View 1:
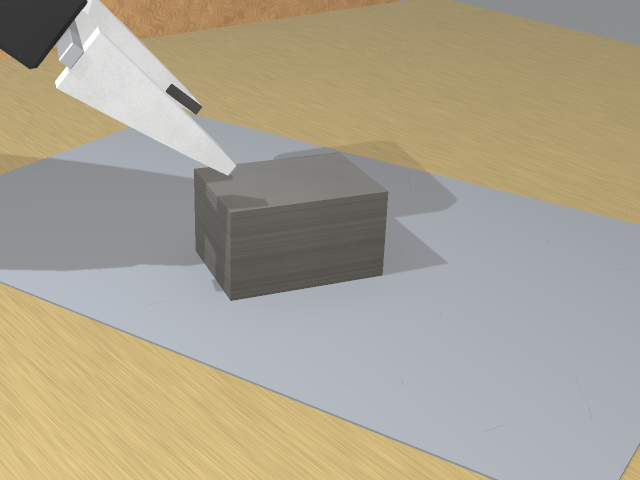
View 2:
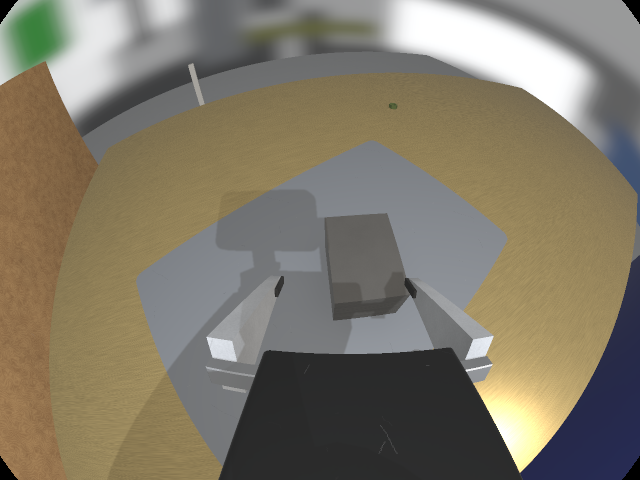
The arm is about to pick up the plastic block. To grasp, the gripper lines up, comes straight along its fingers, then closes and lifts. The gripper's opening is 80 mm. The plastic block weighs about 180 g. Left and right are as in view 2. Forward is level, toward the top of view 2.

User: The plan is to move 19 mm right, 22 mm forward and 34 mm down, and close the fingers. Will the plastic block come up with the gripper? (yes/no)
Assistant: yes

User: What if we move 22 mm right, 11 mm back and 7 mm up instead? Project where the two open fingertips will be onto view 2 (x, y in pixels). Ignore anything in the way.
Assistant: (317, 291) and (441, 290)

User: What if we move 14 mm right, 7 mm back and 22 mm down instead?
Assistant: (307, 301) and (414, 300)

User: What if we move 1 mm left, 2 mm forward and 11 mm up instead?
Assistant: (280, 269) and (408, 271)

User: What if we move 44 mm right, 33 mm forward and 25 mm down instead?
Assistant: (346, 255) and (437, 255)

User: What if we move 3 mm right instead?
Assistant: (288, 279) and (408, 280)

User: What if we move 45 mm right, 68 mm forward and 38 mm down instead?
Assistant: (343, 230) and (423, 232)

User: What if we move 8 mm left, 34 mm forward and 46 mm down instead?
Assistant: (285, 267) and (375, 269)
